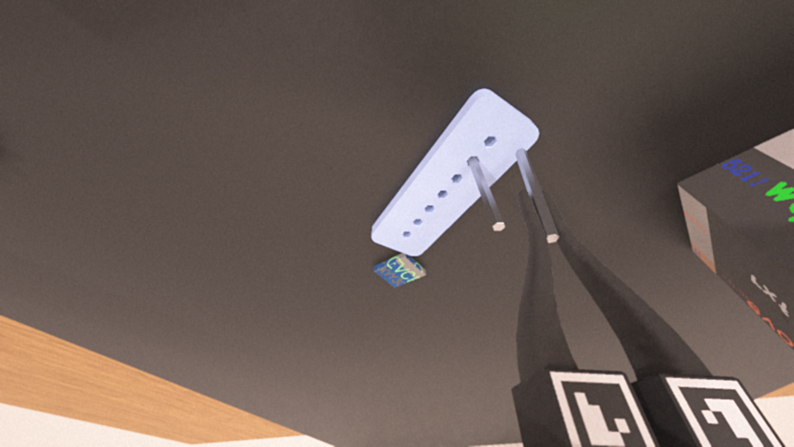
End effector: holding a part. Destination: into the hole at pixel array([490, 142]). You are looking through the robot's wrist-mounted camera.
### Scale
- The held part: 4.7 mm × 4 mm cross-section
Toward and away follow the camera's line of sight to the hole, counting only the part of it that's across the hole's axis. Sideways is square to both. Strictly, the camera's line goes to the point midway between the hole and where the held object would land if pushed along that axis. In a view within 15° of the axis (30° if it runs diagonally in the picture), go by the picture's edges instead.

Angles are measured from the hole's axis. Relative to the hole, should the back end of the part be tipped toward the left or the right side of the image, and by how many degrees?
Toward the right side, 7 degrees
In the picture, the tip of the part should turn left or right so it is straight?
left
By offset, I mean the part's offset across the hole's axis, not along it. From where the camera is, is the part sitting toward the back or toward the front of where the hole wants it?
back
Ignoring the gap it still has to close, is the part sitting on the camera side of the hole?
No
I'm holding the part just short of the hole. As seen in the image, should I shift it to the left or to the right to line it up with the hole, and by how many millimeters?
To the left, 8 mm
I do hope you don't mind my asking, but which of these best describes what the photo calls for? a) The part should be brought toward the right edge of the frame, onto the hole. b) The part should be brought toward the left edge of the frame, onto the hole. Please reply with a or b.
b
